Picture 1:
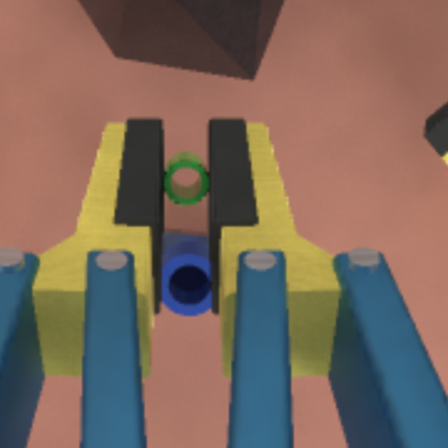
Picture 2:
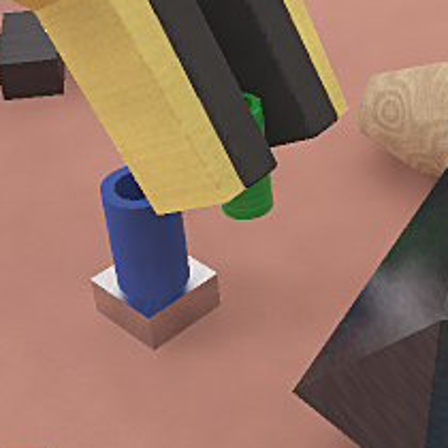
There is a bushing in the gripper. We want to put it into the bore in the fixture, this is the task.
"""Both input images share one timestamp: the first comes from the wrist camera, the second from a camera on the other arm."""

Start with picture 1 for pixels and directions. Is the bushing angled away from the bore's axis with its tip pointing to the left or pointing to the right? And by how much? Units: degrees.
0°

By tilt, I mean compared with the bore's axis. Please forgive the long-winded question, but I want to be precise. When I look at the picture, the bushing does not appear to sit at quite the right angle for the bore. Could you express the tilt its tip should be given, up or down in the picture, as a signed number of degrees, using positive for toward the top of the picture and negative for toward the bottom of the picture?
-3°

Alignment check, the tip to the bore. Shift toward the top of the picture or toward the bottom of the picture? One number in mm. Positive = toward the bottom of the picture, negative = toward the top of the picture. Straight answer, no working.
+25.2
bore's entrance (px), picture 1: (189, 285)
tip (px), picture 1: (185, 172)
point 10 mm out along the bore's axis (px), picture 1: (189, 294)
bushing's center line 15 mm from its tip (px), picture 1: (186, 180)
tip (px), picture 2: (247, 204)
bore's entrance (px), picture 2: (139, 185)
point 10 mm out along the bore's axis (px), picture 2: (131, 138)
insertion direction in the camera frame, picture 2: [0.04, 0.78, 0.63]
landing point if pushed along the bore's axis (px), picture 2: (250, 231)
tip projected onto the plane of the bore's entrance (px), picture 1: (185, 171)

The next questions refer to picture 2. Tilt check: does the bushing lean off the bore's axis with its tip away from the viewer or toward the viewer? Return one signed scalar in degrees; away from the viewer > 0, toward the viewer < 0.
-2
